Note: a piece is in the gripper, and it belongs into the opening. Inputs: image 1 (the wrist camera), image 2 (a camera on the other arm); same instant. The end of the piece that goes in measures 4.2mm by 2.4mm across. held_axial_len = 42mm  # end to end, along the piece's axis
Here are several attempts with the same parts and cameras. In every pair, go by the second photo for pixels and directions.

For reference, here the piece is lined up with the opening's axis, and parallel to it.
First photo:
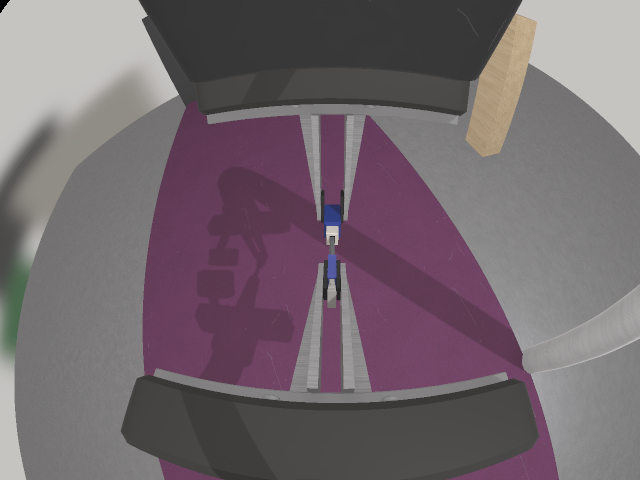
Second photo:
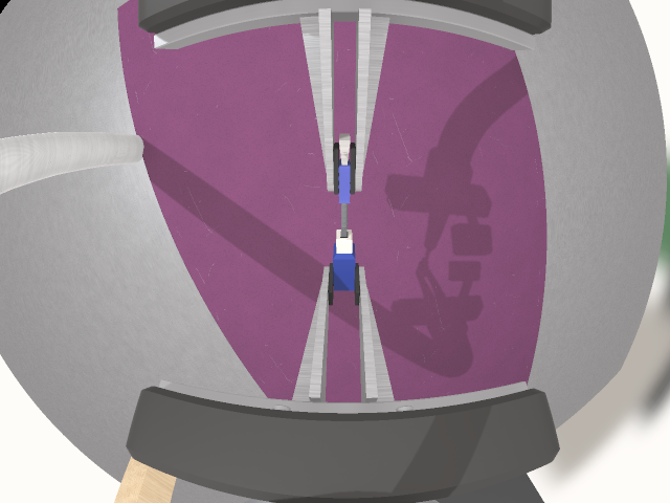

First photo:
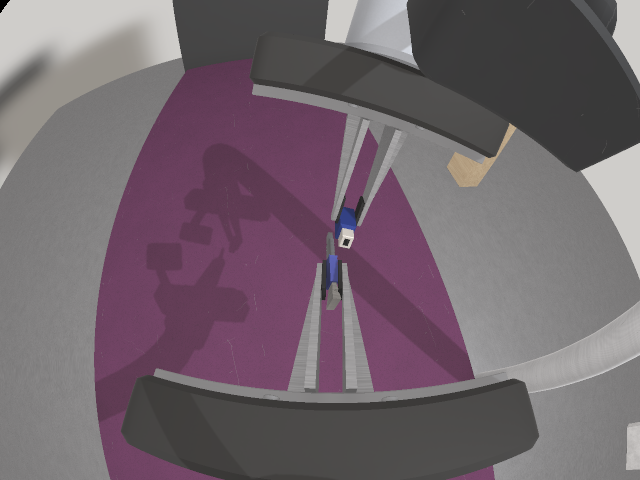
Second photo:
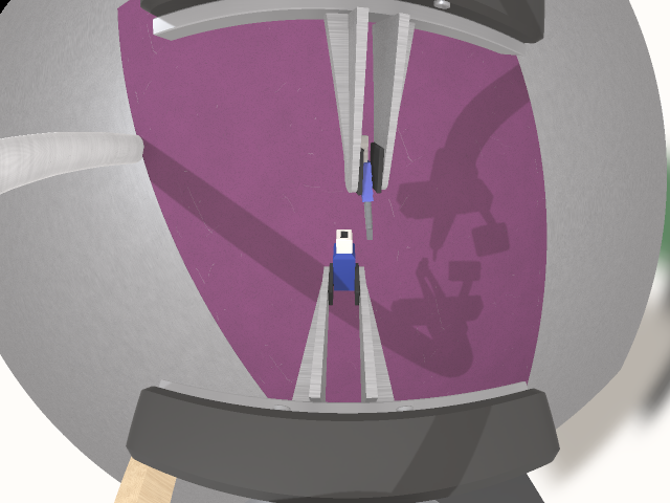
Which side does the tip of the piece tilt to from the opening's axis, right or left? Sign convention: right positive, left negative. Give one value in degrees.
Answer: 6
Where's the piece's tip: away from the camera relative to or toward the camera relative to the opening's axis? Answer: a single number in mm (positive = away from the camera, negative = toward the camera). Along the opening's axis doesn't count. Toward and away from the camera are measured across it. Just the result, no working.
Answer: -2.7
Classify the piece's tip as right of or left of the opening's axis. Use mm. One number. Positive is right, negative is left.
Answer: 10.8
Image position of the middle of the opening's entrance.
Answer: (344, 234)
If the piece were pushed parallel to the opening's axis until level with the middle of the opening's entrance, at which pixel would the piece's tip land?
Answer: (369, 239)
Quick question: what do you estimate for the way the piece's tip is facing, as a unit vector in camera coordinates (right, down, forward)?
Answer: [0.10, 0.87, 0.48]

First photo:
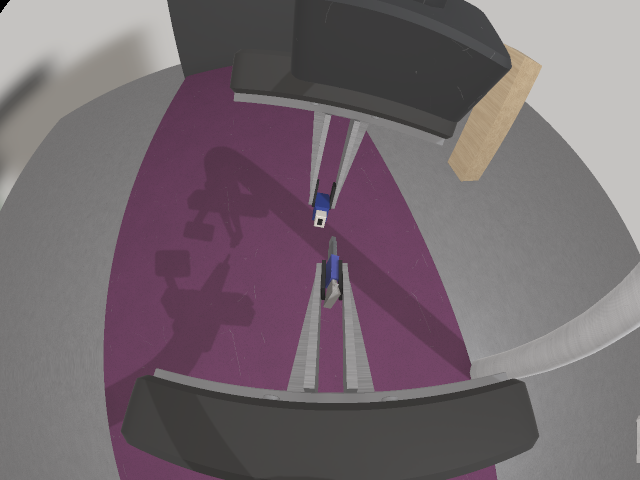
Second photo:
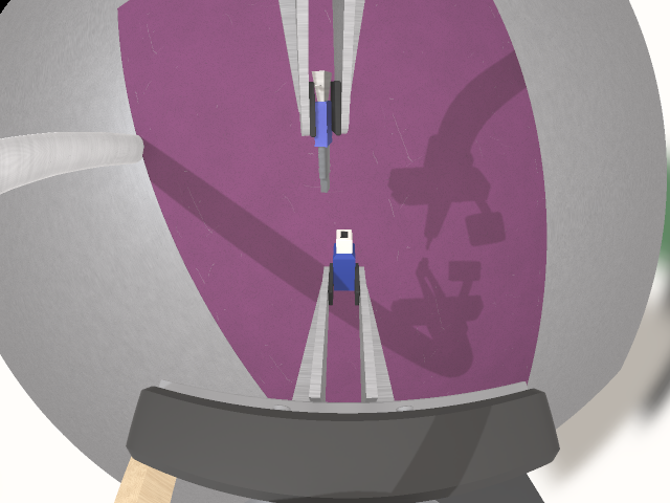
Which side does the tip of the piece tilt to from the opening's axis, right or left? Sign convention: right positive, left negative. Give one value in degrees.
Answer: 0
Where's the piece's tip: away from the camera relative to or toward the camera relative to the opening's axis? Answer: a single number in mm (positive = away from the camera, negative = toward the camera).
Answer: -6.4
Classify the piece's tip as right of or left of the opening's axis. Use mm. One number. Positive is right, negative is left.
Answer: -7.1
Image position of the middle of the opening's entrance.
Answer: (344, 234)
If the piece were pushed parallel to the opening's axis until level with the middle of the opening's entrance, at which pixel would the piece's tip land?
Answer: (327, 243)
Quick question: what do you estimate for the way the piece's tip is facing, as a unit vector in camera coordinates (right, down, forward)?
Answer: [0.00, 0.80, 0.60]

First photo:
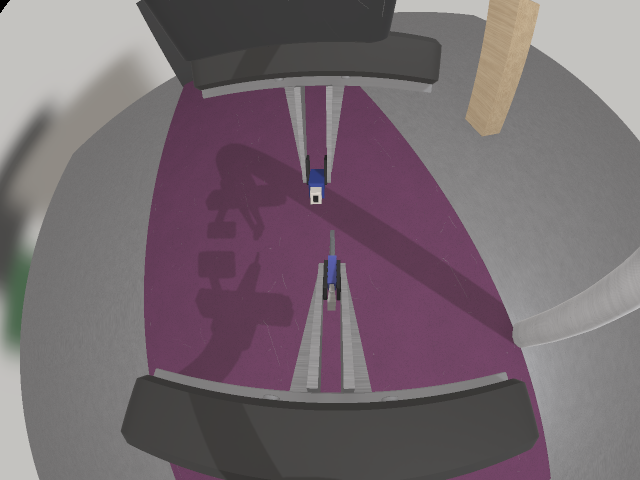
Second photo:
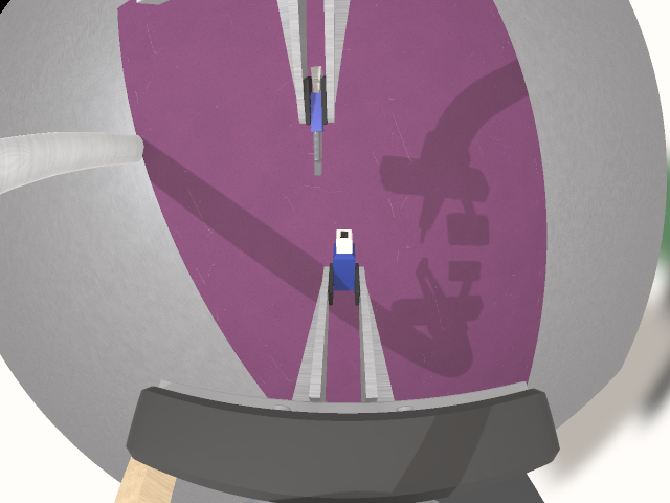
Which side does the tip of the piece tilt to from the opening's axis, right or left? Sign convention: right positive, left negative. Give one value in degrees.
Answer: -1
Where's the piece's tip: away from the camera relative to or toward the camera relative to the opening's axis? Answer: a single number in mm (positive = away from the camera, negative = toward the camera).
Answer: 4.6
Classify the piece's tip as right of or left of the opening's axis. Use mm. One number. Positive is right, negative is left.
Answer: -10.0
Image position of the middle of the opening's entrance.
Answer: (344, 234)
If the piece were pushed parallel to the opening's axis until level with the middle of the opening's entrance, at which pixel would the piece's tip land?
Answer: (321, 229)
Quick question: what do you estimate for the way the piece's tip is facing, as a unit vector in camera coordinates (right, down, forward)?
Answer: [0.00, 0.89, 0.46]
